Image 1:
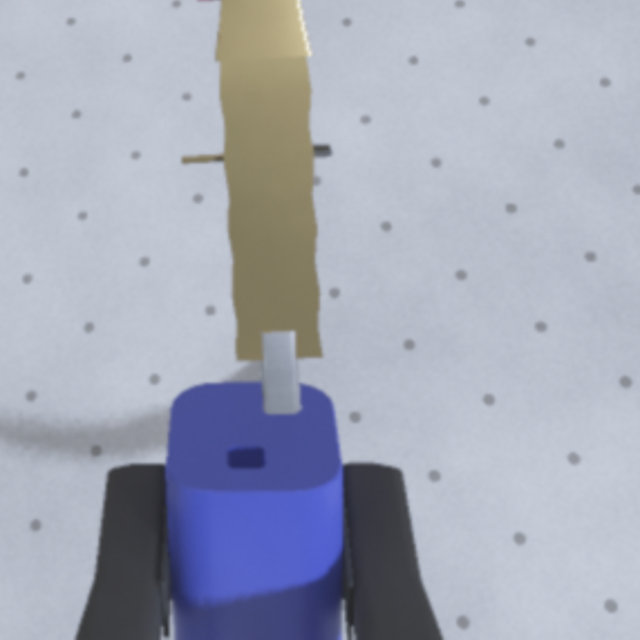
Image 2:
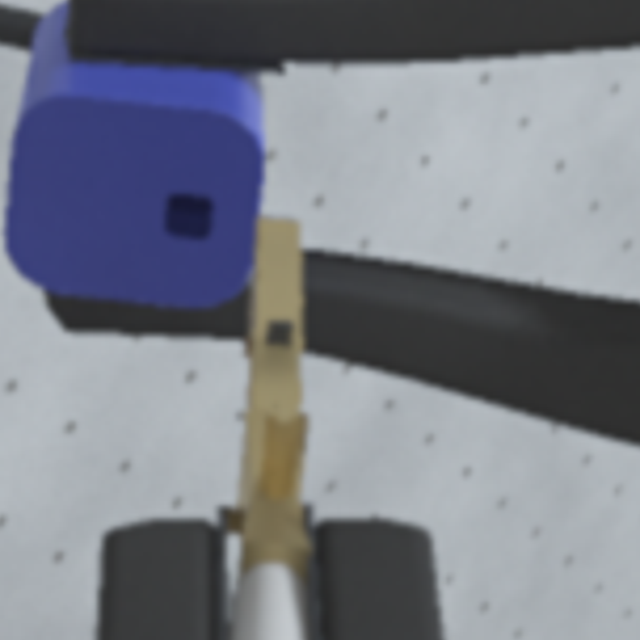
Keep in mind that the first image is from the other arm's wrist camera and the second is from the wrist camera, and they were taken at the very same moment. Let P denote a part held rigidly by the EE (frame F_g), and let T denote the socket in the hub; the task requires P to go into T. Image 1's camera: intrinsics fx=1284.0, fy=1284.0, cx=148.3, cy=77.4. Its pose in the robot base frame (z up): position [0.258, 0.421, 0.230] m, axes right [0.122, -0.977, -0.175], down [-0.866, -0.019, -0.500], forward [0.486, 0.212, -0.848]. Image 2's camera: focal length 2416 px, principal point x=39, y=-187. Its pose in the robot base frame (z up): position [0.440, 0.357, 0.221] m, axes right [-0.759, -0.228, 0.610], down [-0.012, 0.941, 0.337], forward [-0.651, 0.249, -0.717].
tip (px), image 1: x=281, y=405
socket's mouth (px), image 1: x=246, y=457
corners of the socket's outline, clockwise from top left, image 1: x=226, y=446, x=265, y=446, x=266, y=468, x=226, y=468
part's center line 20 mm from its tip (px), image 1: x=271, y=220
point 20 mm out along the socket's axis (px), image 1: x=241, y=290
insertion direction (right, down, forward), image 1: [0.04, 0.96, 0.29]
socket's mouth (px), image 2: x=188, y=216
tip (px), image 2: x=276, y=235
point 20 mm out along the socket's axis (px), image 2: x=185, y=316
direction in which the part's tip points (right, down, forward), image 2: [0.10, -0.27, 0.96]
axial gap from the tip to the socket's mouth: 11 mm
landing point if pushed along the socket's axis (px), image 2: x=273, y=185
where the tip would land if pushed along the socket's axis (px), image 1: x=282, y=496

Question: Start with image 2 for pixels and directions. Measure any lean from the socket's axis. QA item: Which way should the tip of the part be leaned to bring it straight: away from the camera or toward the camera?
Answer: The tip should be leaned 2° away from the camera.

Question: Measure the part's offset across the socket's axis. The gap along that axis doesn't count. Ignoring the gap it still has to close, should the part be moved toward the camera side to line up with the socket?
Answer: No

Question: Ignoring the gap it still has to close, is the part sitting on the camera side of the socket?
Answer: Yes

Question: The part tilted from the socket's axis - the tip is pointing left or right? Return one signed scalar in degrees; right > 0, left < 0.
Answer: 2

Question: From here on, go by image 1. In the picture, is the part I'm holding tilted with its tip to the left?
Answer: No

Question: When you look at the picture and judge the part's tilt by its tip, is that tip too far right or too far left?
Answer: The tip is too far right.

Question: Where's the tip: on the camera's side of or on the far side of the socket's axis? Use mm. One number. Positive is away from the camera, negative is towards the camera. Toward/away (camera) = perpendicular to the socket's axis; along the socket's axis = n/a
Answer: -7

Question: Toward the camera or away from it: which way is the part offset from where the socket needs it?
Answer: Toward
